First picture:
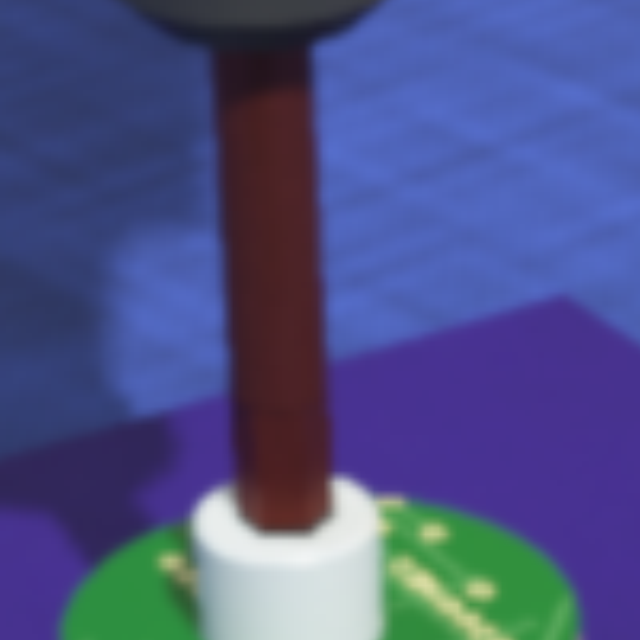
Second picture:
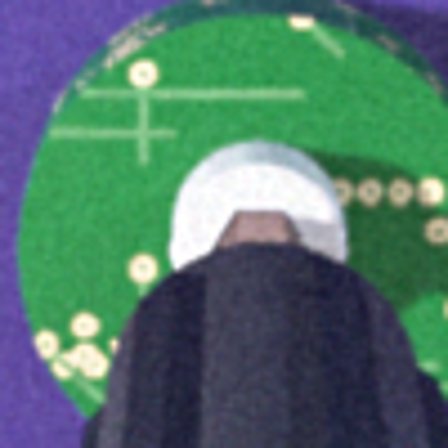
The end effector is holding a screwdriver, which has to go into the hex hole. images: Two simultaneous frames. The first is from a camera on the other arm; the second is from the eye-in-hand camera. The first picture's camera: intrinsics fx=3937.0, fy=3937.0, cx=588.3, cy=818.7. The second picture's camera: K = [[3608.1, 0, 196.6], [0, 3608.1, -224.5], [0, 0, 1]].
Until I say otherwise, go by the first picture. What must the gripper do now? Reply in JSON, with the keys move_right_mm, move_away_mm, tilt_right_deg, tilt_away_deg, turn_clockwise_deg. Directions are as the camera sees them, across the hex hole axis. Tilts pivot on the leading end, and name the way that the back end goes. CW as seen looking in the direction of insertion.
{"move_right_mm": 0.0, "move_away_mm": -0.1, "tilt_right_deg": 0, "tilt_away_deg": 0, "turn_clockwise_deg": 0}
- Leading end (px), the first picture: [285, 511]
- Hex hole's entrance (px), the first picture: [286, 514]
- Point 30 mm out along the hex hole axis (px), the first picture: [265, 122]
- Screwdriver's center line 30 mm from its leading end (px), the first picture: [264, 120]
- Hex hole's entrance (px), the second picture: [259, 252]
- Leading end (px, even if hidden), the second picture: [260, 252]
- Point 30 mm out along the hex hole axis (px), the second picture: [262, 352]
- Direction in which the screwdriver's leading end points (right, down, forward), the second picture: [0.01, -0.10, 1.00]
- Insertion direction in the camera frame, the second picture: [0.01, -0.10, 1.00]
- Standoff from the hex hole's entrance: 0 mm
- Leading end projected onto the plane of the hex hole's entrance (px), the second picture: [260, 252]
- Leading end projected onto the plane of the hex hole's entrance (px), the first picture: [285, 513]
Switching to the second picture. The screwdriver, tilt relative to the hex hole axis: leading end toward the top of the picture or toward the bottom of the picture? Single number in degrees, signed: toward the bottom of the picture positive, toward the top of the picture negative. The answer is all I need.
0
